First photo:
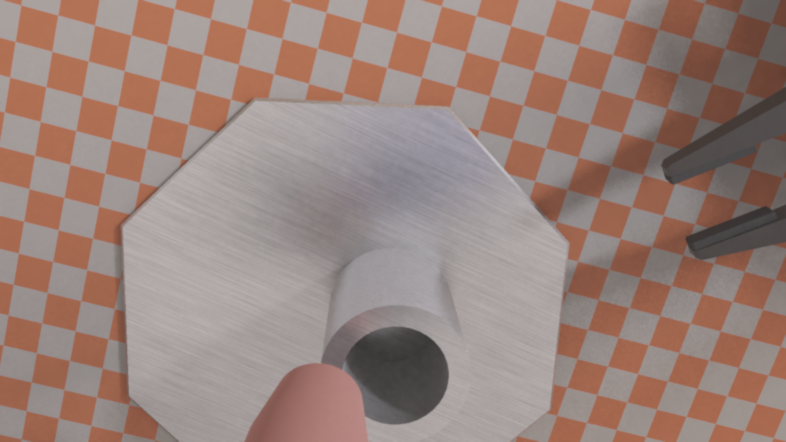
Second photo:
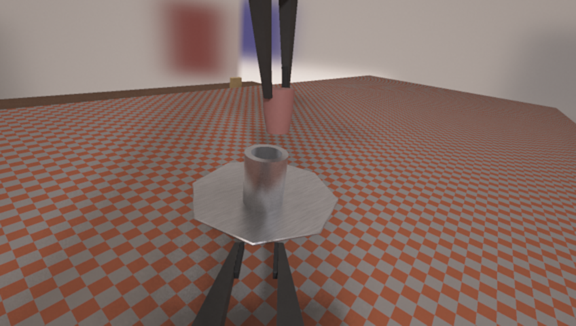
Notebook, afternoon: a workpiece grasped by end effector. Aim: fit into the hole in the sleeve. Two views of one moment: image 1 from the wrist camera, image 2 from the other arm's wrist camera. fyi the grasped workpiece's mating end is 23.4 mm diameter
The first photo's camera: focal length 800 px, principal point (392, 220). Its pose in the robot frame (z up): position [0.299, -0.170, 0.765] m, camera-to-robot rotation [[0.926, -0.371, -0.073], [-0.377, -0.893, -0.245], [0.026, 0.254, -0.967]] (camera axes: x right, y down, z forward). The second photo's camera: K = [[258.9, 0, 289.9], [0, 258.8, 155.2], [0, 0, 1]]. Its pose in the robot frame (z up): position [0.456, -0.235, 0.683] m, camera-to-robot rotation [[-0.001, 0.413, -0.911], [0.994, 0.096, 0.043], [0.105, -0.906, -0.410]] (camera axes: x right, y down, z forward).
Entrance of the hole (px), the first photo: (395, 376)
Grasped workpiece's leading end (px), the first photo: (318, 401)
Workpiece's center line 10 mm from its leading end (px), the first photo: (312, 430)
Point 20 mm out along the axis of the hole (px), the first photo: (398, 420)
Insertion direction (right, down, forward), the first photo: [-0.03, -0.25, 0.97]
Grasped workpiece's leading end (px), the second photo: (277, 131)
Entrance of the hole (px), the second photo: (266, 152)
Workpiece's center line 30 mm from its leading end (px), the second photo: (278, 93)
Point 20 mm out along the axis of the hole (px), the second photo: (268, 127)
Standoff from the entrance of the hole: 12.7 mm
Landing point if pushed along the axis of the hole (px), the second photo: (276, 146)
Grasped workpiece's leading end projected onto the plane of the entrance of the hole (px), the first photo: (322, 374)
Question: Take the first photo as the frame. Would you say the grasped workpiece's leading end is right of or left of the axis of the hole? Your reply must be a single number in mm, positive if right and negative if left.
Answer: -16.2
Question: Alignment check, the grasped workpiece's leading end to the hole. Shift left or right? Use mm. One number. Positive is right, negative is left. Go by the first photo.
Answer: 16.2
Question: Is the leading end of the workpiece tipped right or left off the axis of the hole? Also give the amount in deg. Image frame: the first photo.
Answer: Right, 3 deg
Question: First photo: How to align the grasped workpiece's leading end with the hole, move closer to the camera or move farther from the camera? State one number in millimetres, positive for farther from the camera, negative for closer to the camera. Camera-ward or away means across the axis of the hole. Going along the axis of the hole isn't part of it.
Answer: 0.0
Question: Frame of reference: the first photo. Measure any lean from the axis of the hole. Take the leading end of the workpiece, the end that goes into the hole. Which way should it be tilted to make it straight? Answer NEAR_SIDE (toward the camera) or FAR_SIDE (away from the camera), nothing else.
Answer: FAR_SIDE
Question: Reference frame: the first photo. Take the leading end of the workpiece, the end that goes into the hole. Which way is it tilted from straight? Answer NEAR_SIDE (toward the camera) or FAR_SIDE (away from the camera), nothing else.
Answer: NEAR_SIDE
